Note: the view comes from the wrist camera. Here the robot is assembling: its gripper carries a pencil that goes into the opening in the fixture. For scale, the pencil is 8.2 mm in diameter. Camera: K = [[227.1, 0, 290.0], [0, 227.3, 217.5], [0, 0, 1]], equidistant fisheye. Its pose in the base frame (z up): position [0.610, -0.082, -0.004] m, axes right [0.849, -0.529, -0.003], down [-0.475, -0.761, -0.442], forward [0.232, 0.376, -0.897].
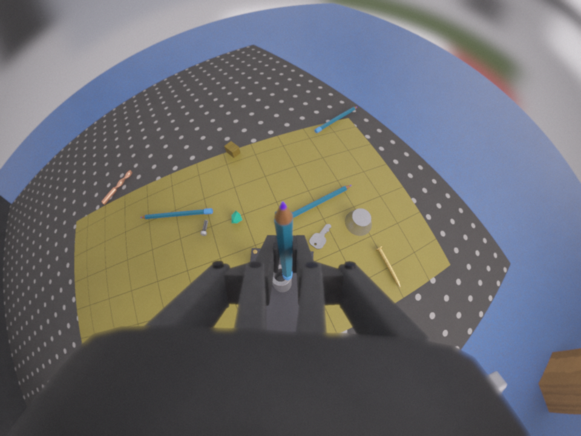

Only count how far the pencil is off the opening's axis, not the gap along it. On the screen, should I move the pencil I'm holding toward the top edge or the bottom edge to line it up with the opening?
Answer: top
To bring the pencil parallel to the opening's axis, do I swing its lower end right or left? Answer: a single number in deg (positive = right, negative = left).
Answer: 0.2
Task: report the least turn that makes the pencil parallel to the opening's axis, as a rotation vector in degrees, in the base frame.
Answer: [-1, 0, 0]
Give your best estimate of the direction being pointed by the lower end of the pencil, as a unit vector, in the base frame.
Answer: [0.00, 0.01, -1.00]
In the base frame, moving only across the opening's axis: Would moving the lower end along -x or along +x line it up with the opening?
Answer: -x
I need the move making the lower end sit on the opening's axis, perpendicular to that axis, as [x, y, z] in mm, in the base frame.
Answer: [-2.4, 10.8, 0.0]
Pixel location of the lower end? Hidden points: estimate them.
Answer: [287, 275]
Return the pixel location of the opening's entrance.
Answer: [280, 275]
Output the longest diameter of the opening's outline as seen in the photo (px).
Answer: 13 px
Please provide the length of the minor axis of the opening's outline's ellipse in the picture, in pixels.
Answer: 13 px
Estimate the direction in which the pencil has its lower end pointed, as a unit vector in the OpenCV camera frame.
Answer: [0.00, 0.43, 0.90]
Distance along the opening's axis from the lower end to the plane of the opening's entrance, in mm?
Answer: Can't tell exactly when looking along the axis: probably 31 to 56 mm. A look from the side would settle it.
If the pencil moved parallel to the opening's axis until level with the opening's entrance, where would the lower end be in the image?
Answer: [288, 282]
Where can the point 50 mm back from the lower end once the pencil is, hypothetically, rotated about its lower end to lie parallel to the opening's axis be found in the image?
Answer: [286, 261]
